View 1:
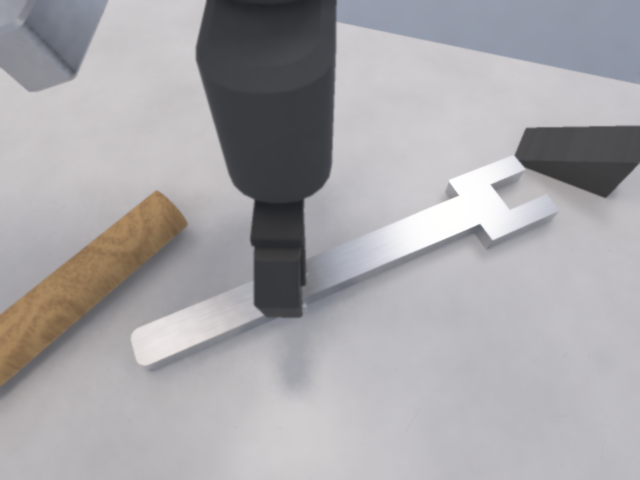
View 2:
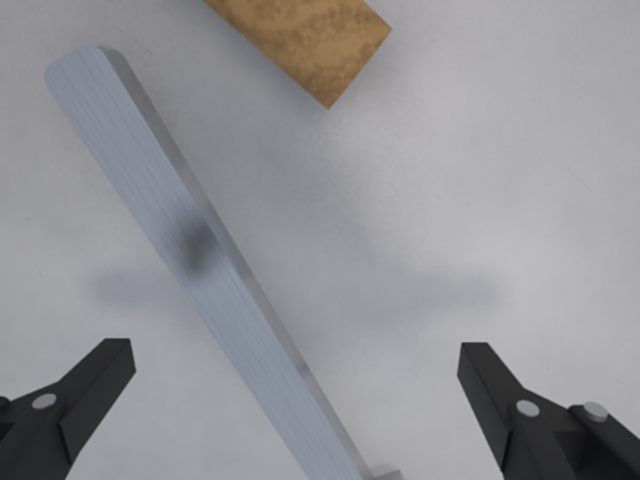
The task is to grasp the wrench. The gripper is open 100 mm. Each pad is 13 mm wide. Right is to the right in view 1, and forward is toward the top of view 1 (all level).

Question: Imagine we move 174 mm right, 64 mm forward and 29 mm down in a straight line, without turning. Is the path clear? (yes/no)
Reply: yes
